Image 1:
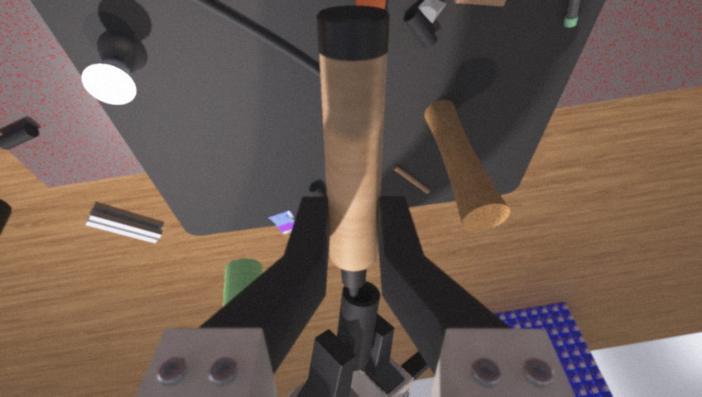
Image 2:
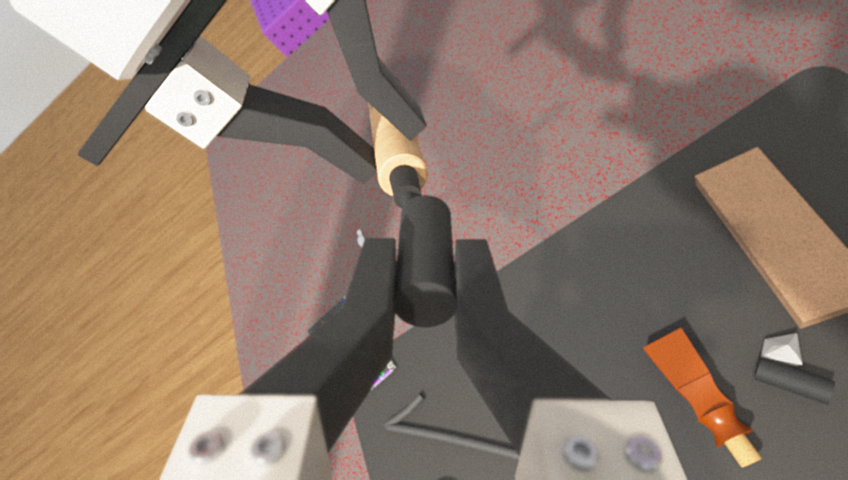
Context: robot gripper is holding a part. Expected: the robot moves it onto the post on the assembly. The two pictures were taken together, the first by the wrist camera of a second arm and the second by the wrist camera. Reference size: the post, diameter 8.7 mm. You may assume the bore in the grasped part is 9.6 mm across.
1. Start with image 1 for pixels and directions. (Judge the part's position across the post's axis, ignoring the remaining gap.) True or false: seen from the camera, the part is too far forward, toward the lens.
False
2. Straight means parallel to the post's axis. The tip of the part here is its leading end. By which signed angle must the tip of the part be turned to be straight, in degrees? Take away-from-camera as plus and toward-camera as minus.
-7°
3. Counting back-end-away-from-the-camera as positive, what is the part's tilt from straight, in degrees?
-7 degrees
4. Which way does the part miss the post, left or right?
right
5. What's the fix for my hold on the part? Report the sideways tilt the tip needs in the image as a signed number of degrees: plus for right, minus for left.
-6°
